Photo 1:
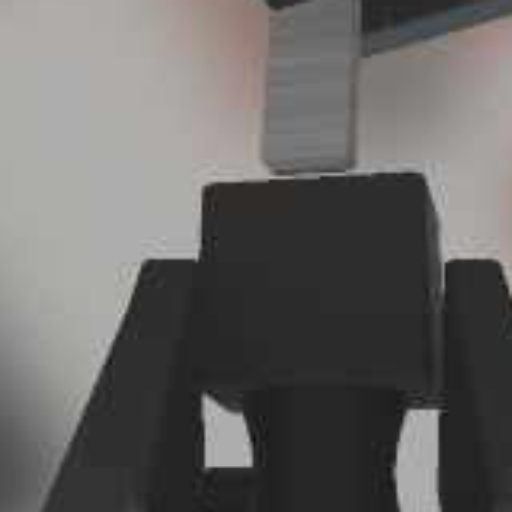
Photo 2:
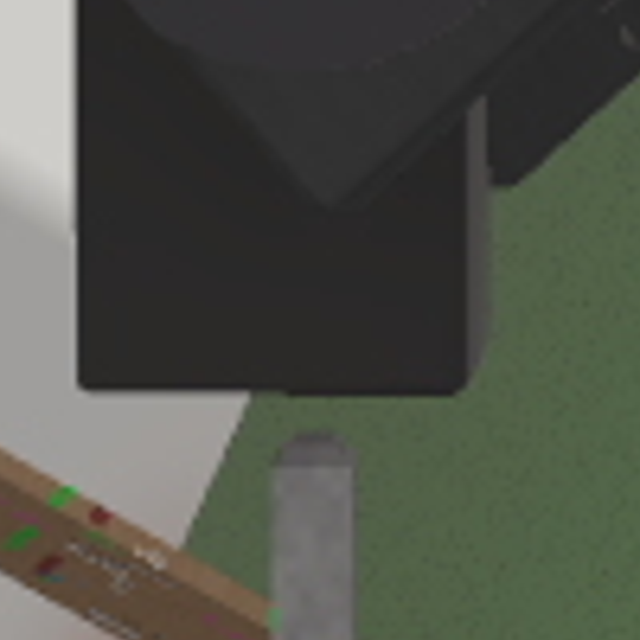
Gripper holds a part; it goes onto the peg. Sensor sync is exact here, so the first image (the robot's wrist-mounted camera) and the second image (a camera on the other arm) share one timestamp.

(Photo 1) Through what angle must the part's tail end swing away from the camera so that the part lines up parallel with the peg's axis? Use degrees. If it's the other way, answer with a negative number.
0
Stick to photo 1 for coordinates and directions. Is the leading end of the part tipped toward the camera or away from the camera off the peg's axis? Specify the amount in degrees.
0°
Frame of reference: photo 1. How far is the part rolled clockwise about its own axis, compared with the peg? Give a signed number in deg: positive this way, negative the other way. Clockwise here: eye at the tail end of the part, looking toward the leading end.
6
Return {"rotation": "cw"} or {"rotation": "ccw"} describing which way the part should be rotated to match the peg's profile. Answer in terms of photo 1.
{"rotation": "ccw"}
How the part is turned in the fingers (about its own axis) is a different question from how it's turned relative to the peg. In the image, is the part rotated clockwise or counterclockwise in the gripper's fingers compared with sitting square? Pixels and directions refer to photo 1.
counterclockwise
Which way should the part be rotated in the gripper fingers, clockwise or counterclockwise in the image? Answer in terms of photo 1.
Clockwise
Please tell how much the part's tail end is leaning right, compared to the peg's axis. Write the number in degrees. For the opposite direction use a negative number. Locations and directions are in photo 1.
2
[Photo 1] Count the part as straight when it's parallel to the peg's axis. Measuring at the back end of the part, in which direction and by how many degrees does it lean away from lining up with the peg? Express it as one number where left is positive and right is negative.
-2°
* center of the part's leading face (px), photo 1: (325, 203)
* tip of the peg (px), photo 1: (307, 171)
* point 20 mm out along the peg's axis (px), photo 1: (296, 388)
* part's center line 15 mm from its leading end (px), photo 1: (324, 366)
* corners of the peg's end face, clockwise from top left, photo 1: (270, 170), (340, 166), (345, 172), (275, 176)
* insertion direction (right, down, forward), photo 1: [0.04, -0.89, 0.44]
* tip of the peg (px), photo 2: (312, 438)
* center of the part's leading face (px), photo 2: (299, 368)
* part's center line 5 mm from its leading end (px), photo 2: (298, 247)
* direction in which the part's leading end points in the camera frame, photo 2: [0.01, 1.00, 0.06]
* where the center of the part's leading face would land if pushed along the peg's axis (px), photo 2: (299, 441)
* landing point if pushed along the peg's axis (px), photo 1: (326, 172)
